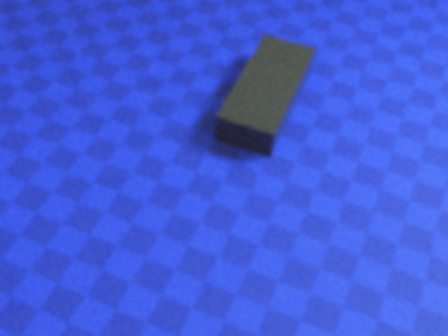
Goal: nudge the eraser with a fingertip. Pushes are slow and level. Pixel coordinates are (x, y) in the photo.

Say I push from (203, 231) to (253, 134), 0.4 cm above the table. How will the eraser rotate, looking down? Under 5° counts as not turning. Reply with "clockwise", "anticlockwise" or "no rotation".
no rotation
